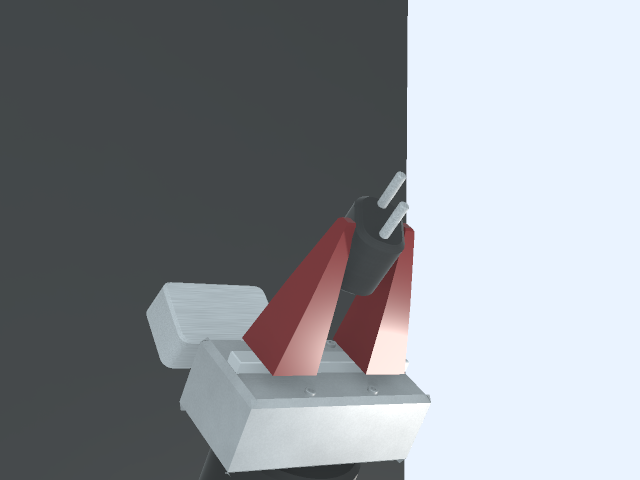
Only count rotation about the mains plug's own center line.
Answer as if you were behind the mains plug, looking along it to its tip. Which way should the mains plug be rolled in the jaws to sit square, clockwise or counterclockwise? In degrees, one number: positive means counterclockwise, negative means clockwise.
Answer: -23

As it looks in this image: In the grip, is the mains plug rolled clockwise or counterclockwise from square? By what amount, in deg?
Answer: clockwise, 23 degrees
